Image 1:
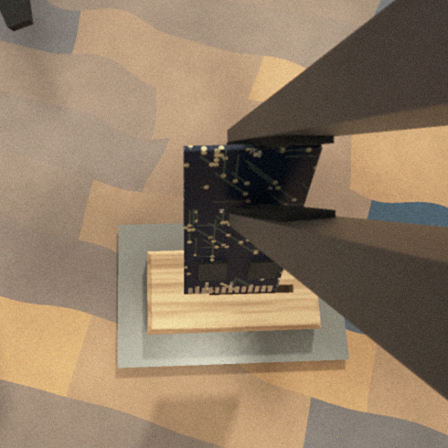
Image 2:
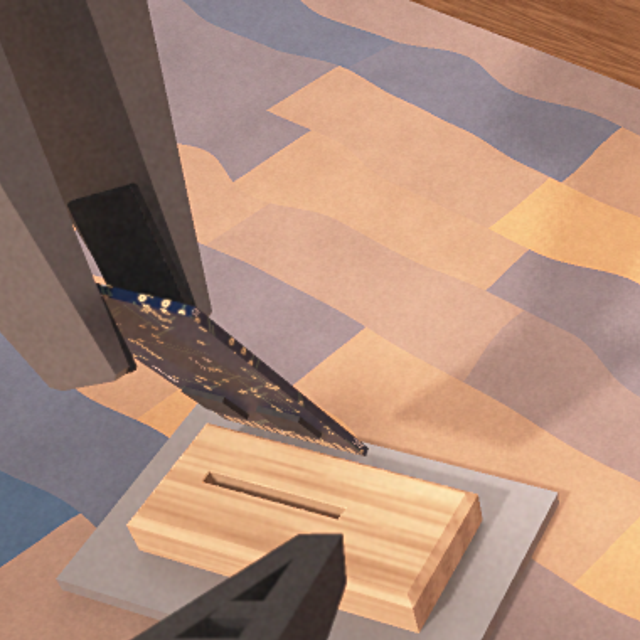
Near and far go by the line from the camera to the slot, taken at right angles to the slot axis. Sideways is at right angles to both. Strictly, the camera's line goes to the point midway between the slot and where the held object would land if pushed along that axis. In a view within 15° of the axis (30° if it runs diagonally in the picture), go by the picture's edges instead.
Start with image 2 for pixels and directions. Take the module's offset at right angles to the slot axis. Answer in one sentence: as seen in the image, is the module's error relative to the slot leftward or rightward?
Its error is rightward.
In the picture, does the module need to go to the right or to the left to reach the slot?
It needs to go to the left.
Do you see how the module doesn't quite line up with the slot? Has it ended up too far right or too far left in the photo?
It's ended up too far right.
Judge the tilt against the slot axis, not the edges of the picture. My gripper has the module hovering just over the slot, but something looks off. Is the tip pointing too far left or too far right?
Too far right.
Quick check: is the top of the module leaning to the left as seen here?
Yes.
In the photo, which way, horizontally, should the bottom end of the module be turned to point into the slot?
Left
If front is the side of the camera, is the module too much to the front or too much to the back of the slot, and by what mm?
Too much to the front, 6.5 mm.
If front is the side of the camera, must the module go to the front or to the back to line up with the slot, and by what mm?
To the back, 6.5 mm.
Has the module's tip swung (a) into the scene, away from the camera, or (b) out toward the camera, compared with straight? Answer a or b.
a
